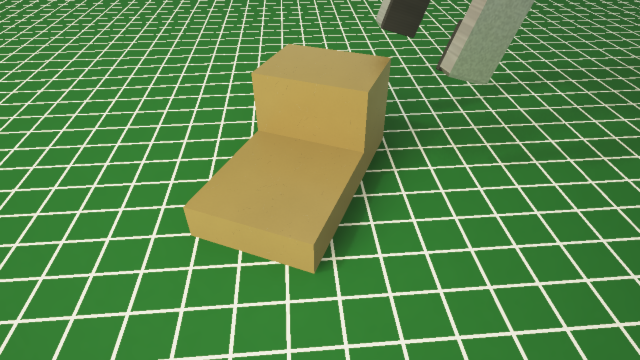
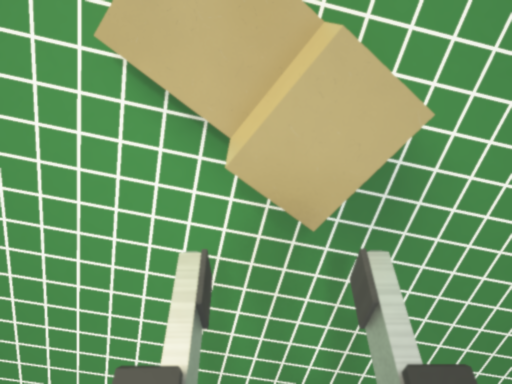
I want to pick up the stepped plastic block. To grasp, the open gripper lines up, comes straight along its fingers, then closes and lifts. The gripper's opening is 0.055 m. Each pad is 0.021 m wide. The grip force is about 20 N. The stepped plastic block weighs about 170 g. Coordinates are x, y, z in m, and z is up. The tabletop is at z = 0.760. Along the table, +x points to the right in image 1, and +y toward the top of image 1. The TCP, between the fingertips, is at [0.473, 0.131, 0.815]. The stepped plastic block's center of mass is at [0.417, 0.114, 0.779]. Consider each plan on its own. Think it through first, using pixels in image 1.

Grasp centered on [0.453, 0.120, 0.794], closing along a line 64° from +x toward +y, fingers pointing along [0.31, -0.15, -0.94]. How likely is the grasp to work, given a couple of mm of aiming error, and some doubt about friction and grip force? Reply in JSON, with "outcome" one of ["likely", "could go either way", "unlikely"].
Open fingertips: [362, 127] and [399, 80]
Their height above the table: 0.034 m
Way in: clear.
The fingers overlap it by 0.020 m from their tips.
Width at the pads: 0.043 m
Once gripped, the pads press on it head-on.
Weight: about 170 g
Center of mass: [310, 134]
The pads can hold that.
Answer: {"outcome": "likely"}

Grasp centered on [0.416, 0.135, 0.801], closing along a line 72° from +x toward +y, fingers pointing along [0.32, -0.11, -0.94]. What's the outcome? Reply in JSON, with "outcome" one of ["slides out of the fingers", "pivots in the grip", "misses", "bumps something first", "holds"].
Open fingertips: [289, 99] and [325, 57]
Their height above the table: 0.041 m
Way in: clear.
The fingers overlap it by 0.012 m from their tips.
Width at the pads: 0.043 m
Once gripped, the pads press on it head-on.
Weight: about 170 g
Center of mass: [310, 134]
The pads can hold that.
Answer: {"outcome": "holds"}
